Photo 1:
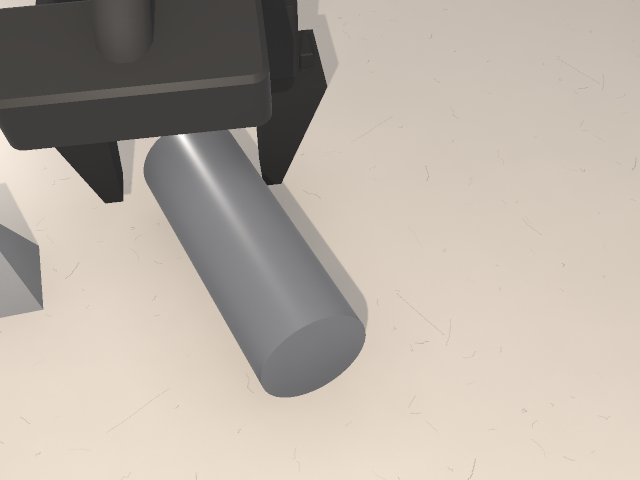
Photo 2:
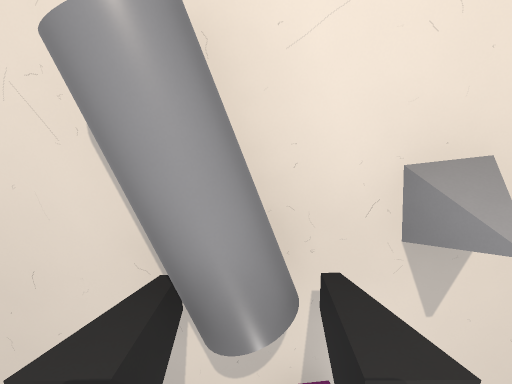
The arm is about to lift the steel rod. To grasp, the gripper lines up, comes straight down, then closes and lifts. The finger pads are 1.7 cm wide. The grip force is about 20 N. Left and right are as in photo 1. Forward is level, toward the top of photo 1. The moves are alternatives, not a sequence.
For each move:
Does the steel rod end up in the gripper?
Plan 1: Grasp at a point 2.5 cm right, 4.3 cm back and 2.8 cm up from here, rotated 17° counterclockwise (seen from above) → No
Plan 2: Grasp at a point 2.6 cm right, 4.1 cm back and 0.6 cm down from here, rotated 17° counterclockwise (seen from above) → Yes
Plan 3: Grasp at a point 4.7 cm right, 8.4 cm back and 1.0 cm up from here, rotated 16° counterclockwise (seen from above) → No
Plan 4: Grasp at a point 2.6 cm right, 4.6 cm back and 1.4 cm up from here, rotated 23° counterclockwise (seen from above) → No
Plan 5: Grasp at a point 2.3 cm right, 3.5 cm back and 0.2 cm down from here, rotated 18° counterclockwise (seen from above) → Yes
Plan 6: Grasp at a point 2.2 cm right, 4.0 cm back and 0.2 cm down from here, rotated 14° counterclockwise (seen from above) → Yes
